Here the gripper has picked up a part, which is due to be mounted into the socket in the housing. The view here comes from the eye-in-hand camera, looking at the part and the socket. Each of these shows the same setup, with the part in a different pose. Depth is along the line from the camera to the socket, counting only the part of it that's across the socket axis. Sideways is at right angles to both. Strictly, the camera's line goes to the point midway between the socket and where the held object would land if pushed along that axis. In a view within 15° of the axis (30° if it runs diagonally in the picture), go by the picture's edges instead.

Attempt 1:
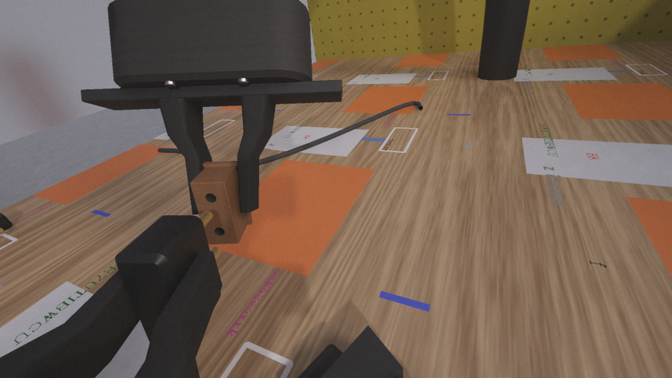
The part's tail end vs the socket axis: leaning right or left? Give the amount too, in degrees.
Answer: 4° left
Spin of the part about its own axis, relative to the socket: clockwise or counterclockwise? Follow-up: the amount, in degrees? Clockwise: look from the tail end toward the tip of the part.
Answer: 0°
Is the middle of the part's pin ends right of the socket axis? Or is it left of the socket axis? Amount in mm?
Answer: 3.3 mm right
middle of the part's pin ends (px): (212, 232)

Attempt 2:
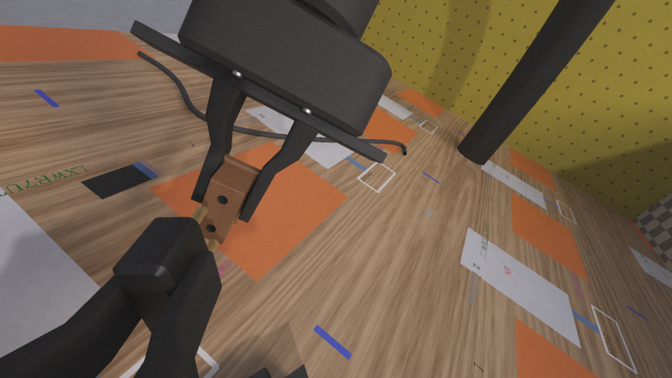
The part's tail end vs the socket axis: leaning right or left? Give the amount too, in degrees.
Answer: 2° right
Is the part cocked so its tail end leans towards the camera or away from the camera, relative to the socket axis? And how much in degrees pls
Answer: 1° away
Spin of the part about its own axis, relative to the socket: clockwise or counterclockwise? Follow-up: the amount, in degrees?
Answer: 30° counterclockwise
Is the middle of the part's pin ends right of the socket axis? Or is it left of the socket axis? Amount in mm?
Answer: 0.2 mm left
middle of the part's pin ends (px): (208, 225)

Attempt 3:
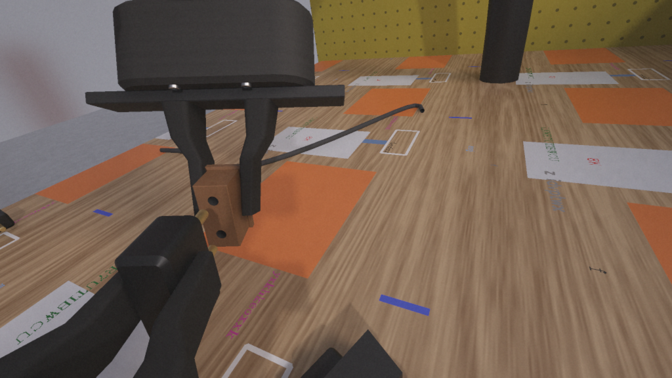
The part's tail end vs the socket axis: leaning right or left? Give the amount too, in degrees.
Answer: 0°
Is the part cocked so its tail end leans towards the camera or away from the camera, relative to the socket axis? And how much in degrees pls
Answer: 0°
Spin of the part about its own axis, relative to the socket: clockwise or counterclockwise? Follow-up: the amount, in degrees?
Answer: 0°
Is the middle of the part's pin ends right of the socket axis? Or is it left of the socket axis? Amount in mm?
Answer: 0.0 mm
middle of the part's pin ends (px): (208, 231)

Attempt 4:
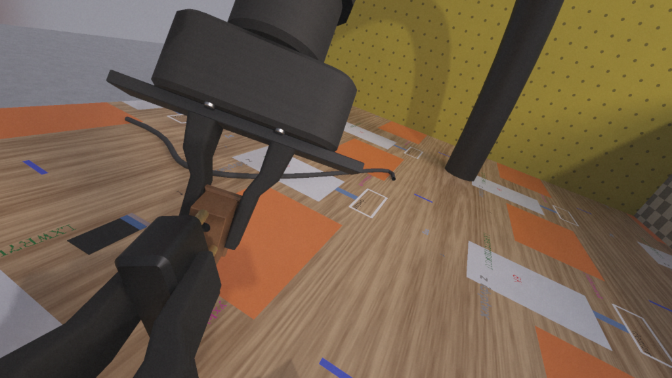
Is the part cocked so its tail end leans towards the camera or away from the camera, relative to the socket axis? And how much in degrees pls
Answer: 5° away
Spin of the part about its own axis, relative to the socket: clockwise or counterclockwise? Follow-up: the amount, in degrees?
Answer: 23° counterclockwise
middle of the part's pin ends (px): (208, 231)

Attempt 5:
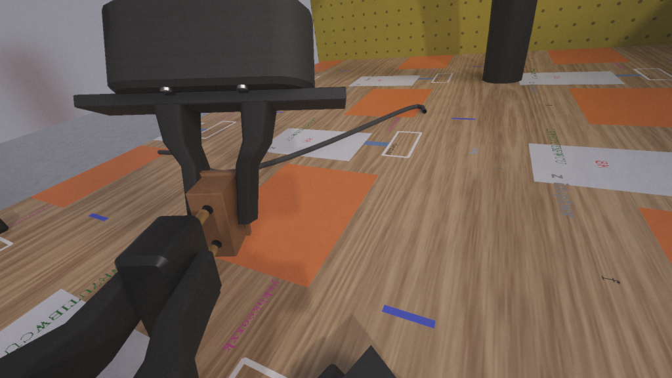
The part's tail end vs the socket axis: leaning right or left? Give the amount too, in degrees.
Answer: 0°
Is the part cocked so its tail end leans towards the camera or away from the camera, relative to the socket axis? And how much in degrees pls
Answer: 0°
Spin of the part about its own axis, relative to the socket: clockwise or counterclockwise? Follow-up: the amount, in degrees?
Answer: 0°
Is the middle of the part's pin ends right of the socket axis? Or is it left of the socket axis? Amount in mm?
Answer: 0.2 mm left
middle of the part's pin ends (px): (209, 231)

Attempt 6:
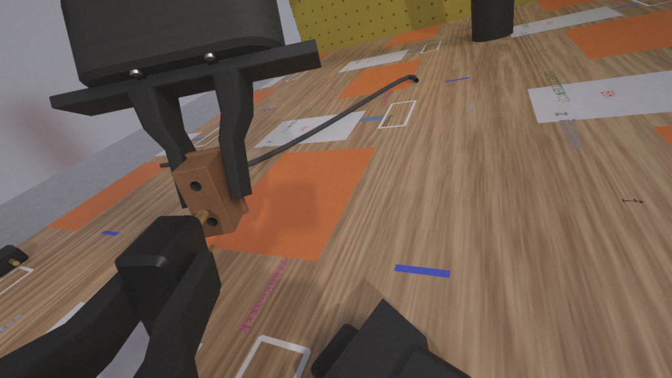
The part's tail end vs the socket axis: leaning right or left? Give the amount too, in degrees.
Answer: 2° left
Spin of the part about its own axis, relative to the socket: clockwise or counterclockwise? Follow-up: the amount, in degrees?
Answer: 9° clockwise
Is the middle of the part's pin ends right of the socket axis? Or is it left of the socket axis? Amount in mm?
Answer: 7.9 mm right
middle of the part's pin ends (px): (208, 231)

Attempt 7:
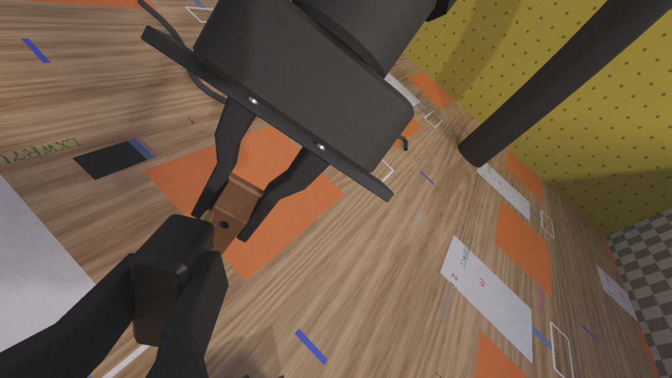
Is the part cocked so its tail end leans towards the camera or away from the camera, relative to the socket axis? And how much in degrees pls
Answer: 12° towards
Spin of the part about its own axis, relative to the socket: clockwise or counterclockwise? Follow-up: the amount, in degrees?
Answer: 21° counterclockwise
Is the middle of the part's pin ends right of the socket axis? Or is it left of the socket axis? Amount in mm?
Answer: 4.0 mm left
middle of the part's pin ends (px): (208, 231)

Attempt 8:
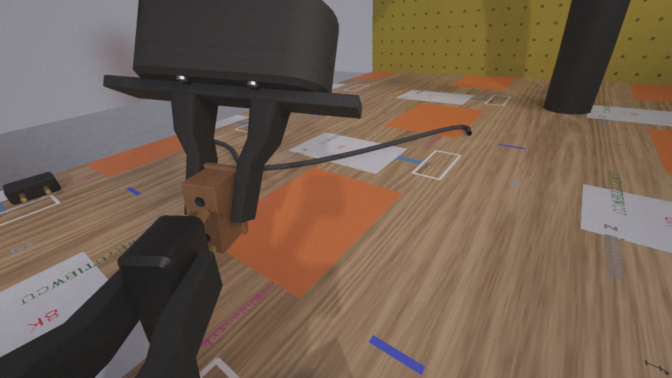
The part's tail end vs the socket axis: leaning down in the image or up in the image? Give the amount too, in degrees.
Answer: 9° down
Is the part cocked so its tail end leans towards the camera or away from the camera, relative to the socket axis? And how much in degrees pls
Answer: 7° towards
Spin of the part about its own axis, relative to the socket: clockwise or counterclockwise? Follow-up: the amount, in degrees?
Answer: 1° counterclockwise
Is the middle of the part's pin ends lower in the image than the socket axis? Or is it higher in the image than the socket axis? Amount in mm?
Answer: 5.2 mm lower
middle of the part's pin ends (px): (208, 231)
